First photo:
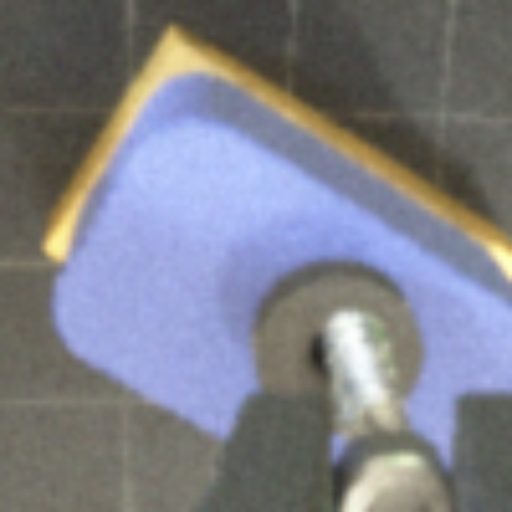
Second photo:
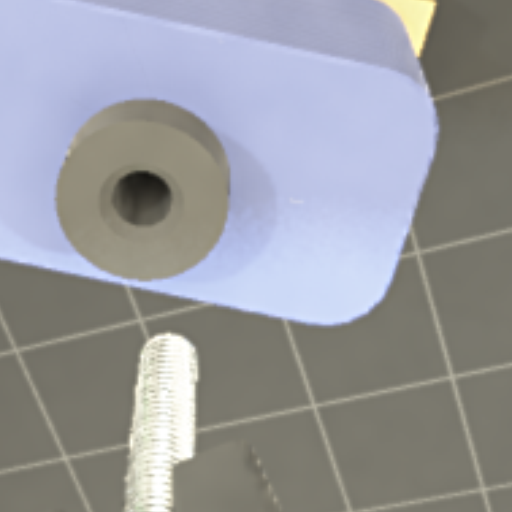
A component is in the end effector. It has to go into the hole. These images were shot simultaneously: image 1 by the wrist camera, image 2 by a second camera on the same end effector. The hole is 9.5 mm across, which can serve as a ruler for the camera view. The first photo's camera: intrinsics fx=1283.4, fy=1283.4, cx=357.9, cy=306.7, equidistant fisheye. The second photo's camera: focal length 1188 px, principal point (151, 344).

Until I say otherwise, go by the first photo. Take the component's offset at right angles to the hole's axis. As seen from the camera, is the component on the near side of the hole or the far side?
near

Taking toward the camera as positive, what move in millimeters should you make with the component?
-13.4 mm
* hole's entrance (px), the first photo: (339, 358)
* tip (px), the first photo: (353, 335)
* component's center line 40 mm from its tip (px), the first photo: (386, 470)
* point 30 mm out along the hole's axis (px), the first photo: (363, 442)
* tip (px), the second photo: (169, 356)
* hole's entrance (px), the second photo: (141, 204)
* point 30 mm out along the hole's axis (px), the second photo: (120, 296)
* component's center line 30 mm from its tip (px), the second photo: (158, 487)
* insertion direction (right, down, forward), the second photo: [0.08, -0.51, 0.86]
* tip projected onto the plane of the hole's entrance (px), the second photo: (180, 275)
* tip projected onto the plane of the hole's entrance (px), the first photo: (334, 276)

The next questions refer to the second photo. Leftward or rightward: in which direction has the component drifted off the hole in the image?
Rightward
